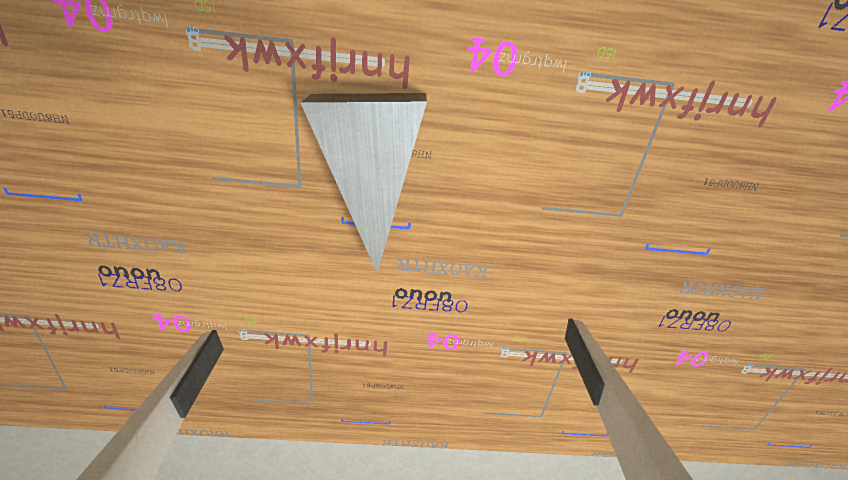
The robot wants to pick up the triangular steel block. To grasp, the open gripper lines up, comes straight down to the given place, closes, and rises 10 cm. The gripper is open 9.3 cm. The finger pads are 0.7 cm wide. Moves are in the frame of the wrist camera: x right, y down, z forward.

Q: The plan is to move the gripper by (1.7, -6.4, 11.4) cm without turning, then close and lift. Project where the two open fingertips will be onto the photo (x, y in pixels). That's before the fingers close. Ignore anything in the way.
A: (355, 172) and (523, 167)

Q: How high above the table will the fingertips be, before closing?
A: 0.7 cm

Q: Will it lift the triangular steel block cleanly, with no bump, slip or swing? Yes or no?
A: No

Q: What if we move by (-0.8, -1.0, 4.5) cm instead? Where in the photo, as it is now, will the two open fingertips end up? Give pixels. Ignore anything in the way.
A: (259, 283) and (503, 275)

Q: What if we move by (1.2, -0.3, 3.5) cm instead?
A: (304, 305) and (565, 296)

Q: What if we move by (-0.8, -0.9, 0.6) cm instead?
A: (201, 301) and (529, 291)

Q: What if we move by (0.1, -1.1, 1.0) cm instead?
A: (240, 294) and (555, 284)

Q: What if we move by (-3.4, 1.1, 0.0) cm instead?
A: (92, 378) and (437, 367)

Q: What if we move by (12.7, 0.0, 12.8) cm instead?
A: (546, 285) and (705, 280)
